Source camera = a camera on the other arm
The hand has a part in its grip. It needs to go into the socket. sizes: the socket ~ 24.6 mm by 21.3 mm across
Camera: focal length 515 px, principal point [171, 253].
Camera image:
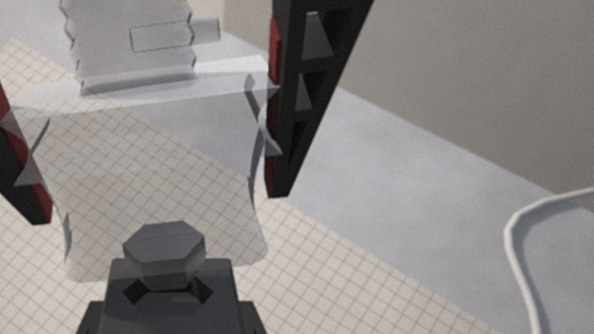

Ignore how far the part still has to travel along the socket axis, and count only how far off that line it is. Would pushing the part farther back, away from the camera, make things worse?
Yes
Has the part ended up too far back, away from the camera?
Yes
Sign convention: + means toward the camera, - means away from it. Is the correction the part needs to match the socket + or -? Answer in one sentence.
The correction is +.
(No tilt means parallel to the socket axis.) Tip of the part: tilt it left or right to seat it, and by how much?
Left by 7°
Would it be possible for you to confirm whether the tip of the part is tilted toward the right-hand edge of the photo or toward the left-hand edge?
It is tilted toward the right-hand edge.
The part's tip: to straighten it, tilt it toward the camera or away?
Toward, by 3°.
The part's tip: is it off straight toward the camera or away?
Away, by 3°.
